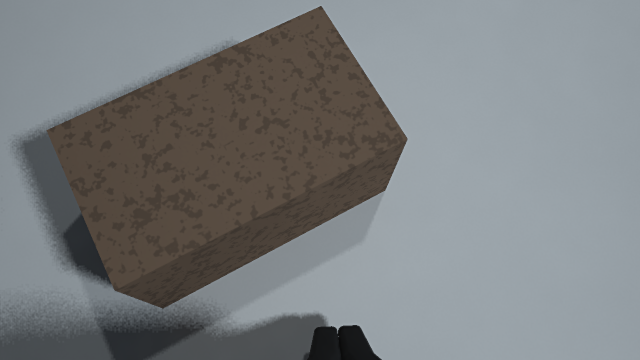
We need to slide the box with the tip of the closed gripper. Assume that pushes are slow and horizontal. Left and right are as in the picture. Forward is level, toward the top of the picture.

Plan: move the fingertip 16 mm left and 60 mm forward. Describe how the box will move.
It slides, and turns counterclockwise by about 25° (seen from above).
